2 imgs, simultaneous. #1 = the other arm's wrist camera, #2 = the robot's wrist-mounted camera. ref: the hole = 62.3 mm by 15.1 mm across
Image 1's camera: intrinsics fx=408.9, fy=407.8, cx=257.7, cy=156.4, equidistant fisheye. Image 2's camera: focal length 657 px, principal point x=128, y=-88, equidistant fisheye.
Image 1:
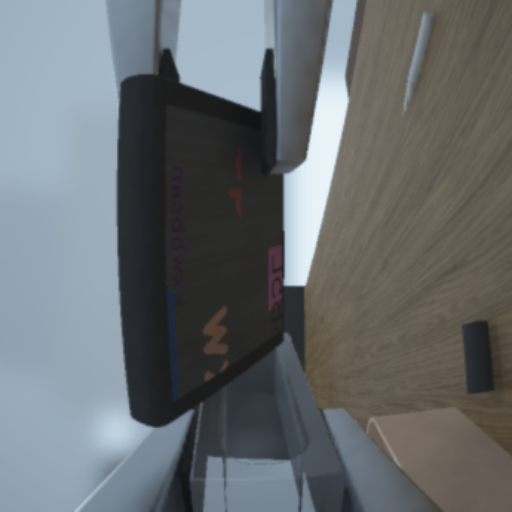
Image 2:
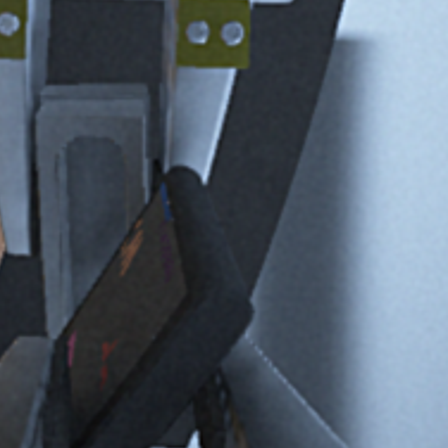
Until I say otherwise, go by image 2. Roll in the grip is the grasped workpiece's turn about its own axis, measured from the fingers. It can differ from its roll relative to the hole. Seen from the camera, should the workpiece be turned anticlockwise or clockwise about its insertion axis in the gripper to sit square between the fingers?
Anticlockwise

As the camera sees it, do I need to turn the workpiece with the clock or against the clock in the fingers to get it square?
against

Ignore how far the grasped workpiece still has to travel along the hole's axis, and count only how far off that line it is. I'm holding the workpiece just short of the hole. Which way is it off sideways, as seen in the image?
Right.

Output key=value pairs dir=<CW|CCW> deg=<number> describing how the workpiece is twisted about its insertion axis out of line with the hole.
dir=CW deg=31

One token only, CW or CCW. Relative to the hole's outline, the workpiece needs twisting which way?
CCW

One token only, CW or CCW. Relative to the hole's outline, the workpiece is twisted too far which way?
CW
